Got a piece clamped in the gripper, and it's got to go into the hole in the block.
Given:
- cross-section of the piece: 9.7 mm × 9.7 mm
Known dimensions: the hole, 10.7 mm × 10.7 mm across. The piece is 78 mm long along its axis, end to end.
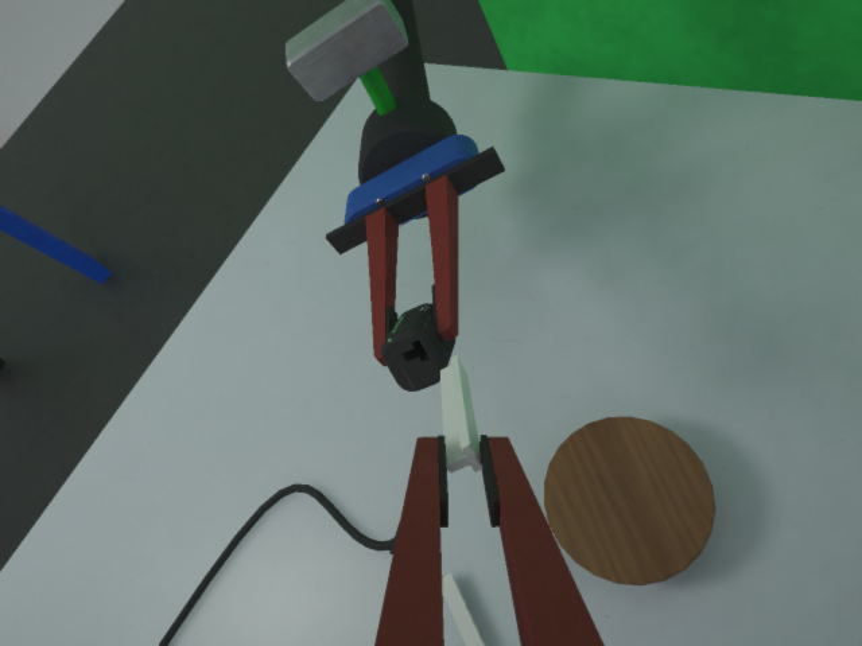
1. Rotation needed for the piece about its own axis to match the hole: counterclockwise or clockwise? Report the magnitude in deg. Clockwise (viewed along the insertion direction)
0.0 degrees
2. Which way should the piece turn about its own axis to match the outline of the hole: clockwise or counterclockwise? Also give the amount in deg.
0.0 degrees
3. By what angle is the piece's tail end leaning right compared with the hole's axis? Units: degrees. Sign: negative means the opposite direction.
7.6
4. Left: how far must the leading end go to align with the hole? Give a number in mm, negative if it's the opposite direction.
18.0
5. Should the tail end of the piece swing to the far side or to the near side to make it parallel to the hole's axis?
far side
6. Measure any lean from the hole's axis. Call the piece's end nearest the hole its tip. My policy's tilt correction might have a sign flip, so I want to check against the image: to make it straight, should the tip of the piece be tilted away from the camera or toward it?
The tip should be tilted toward the camera.
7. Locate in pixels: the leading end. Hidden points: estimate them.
(452, 368)
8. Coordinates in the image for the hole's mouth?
(414, 353)
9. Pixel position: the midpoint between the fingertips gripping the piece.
(462, 446)
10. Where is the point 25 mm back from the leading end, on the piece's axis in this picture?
(454, 391)
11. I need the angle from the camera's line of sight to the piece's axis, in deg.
21.1
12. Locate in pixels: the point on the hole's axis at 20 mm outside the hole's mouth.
(404, 373)
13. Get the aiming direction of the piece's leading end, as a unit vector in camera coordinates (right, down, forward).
[0.00, -0.28, 0.96]
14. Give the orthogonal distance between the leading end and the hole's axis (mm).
18.7
